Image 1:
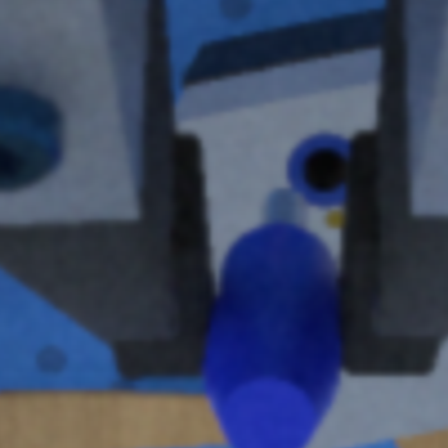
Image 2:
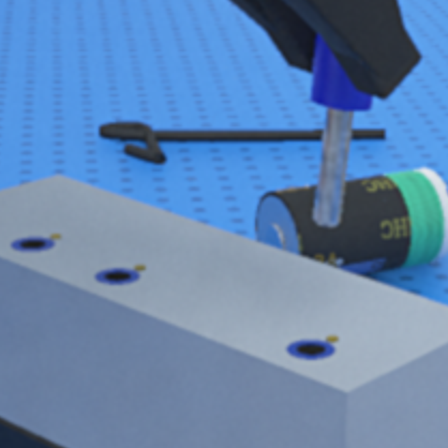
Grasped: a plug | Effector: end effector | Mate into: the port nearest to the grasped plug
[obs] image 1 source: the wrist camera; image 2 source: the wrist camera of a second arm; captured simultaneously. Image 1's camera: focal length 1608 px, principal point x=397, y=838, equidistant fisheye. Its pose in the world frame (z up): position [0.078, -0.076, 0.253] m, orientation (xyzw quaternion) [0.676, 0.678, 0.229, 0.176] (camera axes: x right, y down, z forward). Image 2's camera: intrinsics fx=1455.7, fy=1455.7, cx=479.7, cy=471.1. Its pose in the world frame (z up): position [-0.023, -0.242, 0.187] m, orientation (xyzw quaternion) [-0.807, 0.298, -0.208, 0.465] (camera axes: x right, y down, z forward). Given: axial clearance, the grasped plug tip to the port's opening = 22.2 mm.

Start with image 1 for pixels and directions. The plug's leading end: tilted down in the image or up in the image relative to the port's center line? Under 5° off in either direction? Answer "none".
Up
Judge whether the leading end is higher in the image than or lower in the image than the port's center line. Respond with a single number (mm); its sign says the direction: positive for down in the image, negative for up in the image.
-0.5
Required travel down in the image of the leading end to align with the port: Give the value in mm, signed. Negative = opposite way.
0.5
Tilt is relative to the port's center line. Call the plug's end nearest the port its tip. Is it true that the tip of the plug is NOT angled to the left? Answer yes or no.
yes
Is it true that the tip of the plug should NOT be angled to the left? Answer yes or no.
no
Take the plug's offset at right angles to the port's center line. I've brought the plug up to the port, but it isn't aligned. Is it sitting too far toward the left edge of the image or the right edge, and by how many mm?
The left edge, 4.2 mm
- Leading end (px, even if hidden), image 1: x=283, y=207
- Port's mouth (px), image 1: x=325, y=170
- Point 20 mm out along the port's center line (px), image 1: x=331, y=207
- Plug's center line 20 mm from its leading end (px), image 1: x=278, y=286
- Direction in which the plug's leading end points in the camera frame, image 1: [-0.04, -0.64, 0.77]
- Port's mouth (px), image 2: x=310, y=349
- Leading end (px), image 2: x=326, y=223
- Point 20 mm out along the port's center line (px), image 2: x=311, y=229
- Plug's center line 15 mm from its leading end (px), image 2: x=338, y=124
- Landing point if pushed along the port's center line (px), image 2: x=325, y=359
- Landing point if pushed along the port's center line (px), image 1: x=282, y=166
